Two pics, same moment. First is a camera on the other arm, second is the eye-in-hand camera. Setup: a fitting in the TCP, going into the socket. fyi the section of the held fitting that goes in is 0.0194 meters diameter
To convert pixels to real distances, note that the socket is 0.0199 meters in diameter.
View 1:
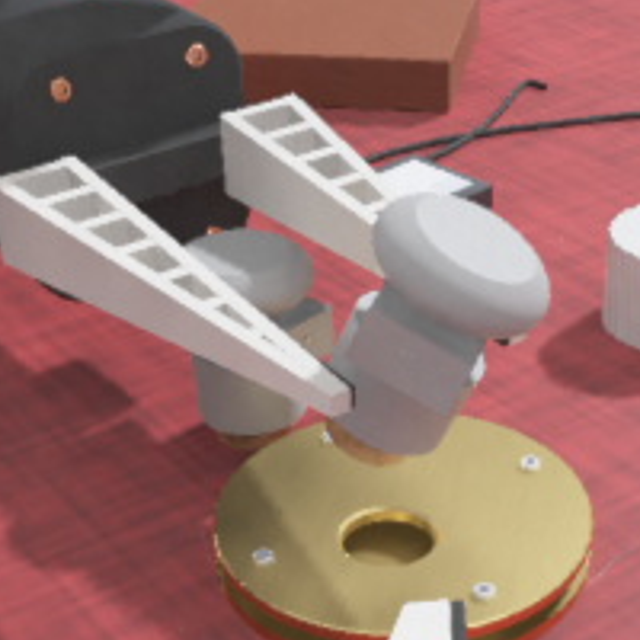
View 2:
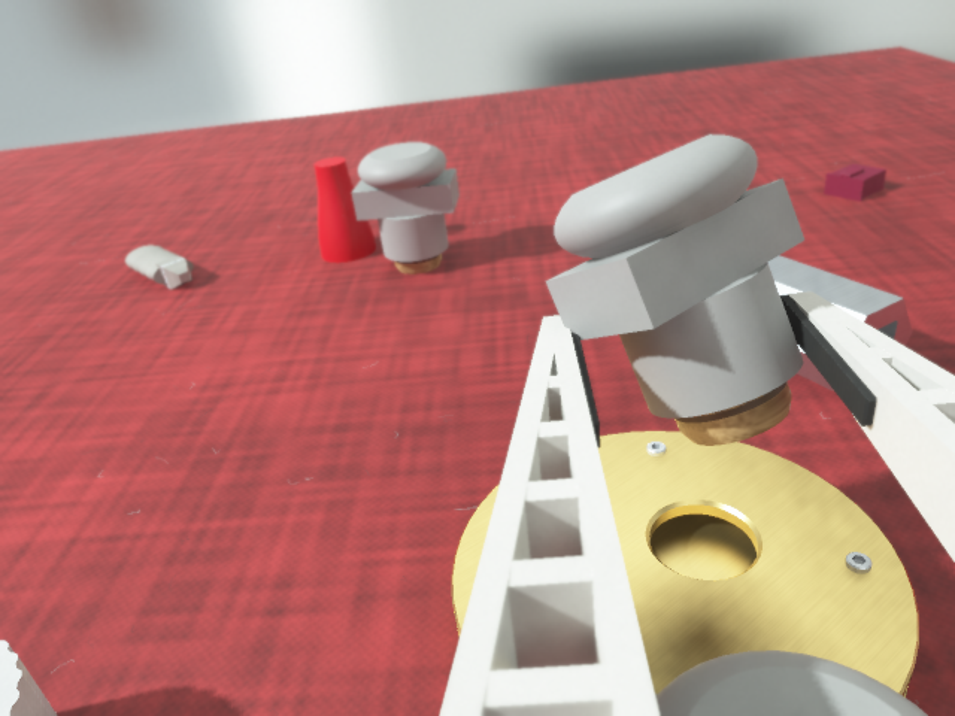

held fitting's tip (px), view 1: x=365, y=435
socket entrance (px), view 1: x=387, y=535
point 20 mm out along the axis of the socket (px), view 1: x=385, y=454
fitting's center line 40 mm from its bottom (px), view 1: x=458, y=270
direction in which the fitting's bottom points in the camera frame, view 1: [-0.42, 0.61, 0.67]
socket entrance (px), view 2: x=702, y=537
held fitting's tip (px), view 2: x=738, y=422
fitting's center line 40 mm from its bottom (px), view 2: x=654, y=204
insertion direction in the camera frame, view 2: [0.11, 0.86, 0.50]
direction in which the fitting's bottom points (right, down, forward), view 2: [0.40, 0.91, 0.14]
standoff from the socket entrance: 26.5 mm
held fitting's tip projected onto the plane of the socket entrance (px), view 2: x=728, y=535
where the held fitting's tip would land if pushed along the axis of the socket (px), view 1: x=369, y=544
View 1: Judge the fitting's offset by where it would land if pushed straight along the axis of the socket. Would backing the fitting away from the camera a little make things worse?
No
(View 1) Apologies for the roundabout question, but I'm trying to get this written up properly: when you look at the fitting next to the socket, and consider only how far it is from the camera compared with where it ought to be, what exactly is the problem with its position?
It's too close to the camera
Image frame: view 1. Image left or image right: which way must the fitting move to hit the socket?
Image right
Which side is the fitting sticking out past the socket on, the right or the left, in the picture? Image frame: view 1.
left
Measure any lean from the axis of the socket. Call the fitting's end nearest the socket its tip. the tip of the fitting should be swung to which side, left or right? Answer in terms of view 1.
right
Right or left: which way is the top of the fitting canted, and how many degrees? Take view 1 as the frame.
Right, 26 degrees
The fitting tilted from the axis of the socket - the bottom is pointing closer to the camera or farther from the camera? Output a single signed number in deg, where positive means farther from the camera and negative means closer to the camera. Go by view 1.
6
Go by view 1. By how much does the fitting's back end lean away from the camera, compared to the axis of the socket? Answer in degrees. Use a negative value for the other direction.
-6
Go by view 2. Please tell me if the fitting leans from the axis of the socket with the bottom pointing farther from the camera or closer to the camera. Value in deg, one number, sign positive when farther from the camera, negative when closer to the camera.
-14
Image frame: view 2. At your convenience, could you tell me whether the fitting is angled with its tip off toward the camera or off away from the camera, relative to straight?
Toward
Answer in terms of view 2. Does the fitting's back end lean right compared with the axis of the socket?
no
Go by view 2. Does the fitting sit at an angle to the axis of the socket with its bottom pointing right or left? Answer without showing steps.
right
